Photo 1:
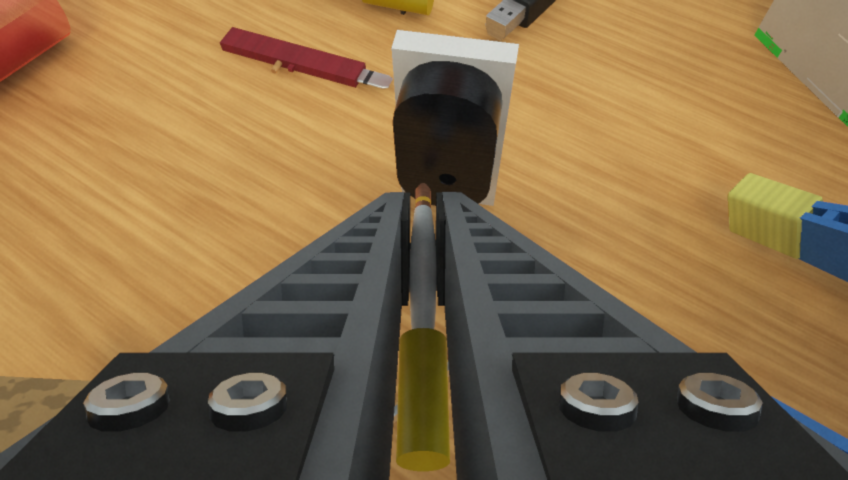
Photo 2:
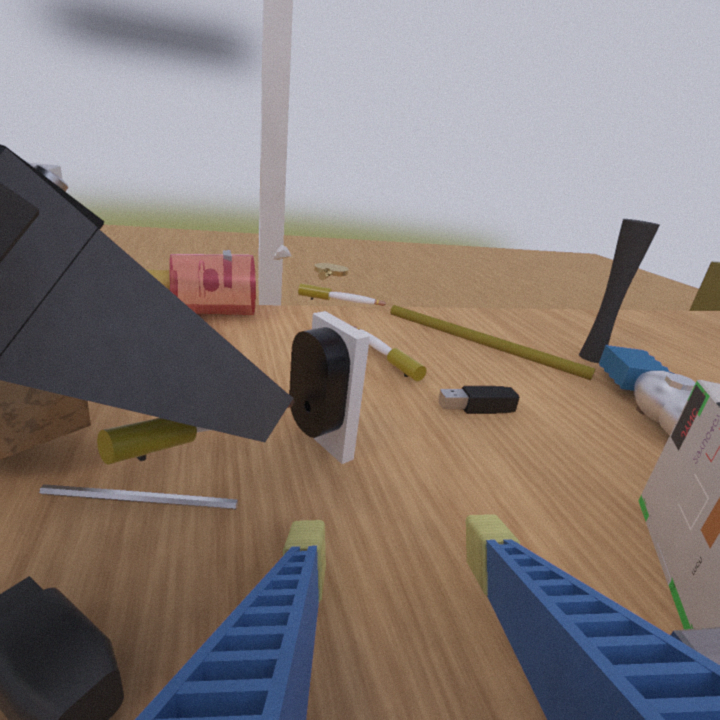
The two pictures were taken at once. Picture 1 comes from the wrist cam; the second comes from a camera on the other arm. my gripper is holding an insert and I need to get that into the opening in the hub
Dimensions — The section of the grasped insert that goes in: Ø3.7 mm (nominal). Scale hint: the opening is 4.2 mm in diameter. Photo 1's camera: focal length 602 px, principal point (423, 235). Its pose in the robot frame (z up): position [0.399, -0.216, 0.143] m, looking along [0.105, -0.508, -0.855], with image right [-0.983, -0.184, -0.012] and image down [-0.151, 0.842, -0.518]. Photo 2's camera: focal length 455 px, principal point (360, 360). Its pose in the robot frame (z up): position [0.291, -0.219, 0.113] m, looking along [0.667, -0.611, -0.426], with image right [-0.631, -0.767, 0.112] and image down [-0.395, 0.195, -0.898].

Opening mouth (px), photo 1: (447, 179)
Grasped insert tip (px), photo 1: (423, 185)
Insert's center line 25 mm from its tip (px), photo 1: (423, 265)
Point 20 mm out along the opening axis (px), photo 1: (433, 248)
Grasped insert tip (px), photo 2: (292, 401)
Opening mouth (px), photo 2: (307, 406)
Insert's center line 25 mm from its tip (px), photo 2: (238, 414)
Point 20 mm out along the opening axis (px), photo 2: (258, 421)
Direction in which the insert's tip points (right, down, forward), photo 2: [0.61, -0.10, 0.79]
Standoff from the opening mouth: 3 mm
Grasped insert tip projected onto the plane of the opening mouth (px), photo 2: (299, 399)
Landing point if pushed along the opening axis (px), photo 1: (425, 176)
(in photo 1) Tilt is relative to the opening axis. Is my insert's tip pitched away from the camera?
Yes.
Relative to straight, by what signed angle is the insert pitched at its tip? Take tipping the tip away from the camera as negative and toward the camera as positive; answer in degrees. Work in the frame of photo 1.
-11°
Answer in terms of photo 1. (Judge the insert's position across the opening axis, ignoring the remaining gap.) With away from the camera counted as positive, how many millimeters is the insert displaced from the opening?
1 mm
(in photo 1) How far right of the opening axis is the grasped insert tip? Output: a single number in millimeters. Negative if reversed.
-6
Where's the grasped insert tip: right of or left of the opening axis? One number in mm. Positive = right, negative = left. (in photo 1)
-6
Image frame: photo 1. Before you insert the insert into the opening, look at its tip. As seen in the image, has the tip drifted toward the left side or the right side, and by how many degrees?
The left side, 9 degrees
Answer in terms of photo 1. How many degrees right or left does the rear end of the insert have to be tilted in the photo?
9° left.
